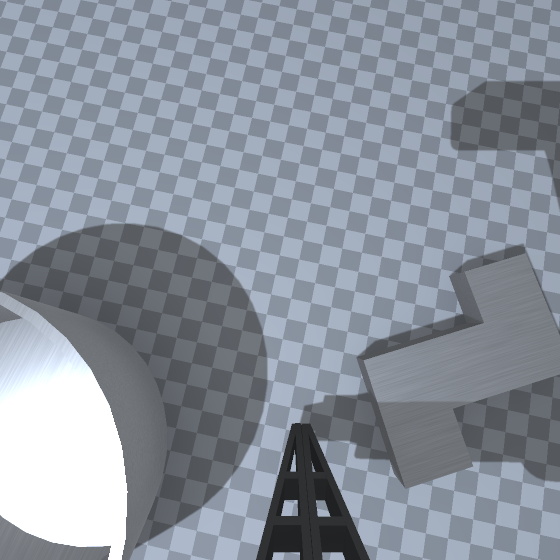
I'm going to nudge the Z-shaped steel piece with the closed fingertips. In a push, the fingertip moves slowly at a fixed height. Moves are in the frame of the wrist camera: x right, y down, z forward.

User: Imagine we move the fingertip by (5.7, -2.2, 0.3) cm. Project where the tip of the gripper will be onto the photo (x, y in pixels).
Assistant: (427, 378)

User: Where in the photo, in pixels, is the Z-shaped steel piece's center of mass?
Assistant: (460, 363)

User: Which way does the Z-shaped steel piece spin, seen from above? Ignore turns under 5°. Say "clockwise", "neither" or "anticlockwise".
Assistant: neither
